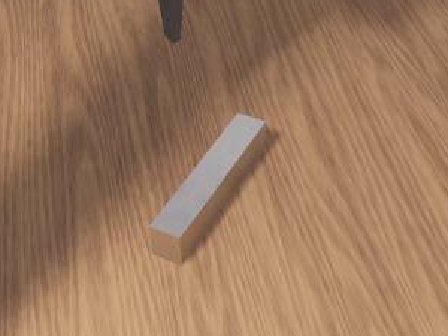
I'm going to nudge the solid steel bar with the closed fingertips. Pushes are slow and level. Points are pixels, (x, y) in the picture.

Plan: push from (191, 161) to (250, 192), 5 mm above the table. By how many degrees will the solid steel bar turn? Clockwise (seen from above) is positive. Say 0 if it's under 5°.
37

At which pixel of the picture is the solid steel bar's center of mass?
(211, 185)
